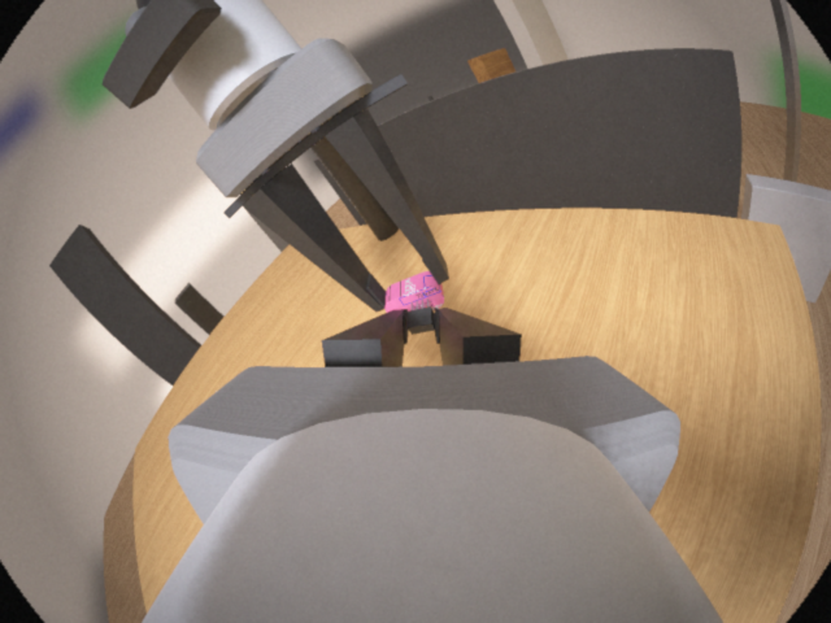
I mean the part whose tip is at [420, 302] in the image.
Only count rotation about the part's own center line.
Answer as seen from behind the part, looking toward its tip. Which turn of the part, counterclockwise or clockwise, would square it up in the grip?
Clockwise
